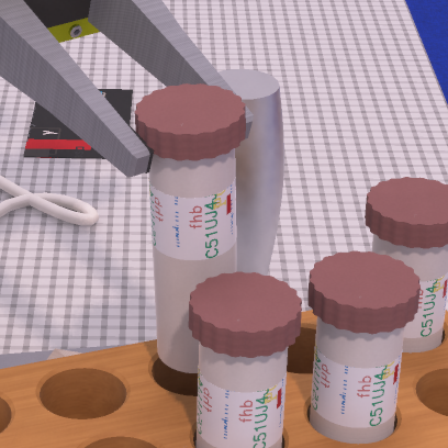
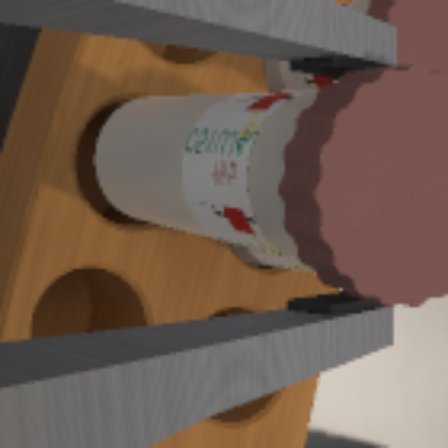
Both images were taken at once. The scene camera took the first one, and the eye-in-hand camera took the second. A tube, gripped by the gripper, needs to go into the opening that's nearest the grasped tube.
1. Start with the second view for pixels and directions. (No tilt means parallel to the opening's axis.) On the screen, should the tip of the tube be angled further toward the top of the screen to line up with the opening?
No
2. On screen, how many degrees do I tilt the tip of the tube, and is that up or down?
4°, down
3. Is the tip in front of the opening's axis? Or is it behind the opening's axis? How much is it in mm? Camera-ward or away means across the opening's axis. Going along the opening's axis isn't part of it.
0.5 mm behind
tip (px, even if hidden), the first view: [197, 351]
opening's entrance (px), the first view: [194, 368]
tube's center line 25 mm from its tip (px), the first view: [195, 289]
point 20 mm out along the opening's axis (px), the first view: [195, 318]
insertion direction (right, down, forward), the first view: [0.01, 0.88, 0.48]
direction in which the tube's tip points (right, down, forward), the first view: [0.06, 0.86, 0.51]
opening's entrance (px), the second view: [135, 162]
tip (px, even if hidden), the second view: [149, 158]
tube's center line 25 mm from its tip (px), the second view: [199, 163]
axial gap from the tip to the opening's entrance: 6.9 mm
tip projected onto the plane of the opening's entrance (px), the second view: [137, 158]
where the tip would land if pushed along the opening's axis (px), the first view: [197, 368]
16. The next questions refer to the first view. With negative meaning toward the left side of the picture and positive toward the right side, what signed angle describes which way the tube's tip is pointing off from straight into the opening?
+3°
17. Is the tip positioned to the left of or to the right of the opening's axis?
right
